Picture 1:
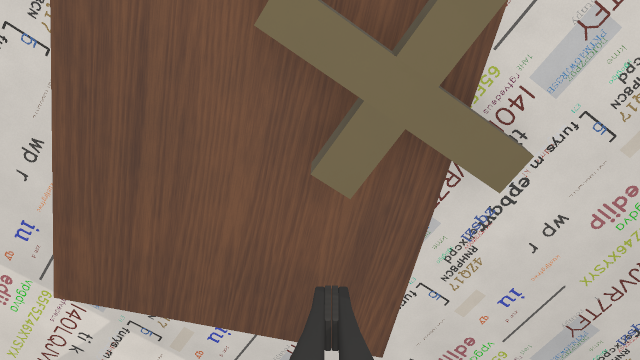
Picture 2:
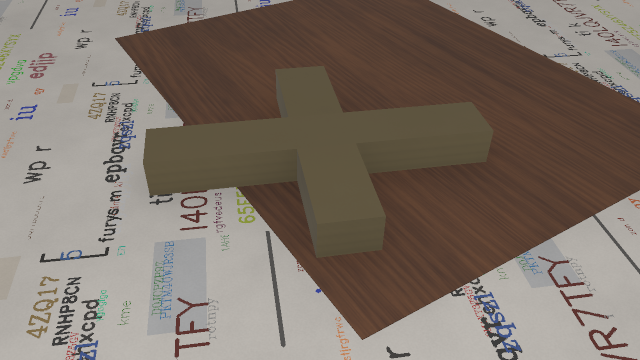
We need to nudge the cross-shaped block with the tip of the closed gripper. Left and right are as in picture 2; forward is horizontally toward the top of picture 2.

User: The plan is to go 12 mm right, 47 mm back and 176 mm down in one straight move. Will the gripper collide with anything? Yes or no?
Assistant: Yes
